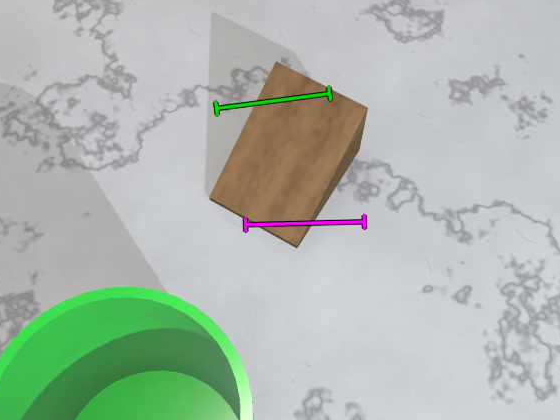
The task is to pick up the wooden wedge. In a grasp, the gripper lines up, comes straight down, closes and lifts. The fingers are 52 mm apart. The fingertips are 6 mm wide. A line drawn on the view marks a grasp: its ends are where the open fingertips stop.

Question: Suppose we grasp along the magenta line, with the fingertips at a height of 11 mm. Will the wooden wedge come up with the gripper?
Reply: No
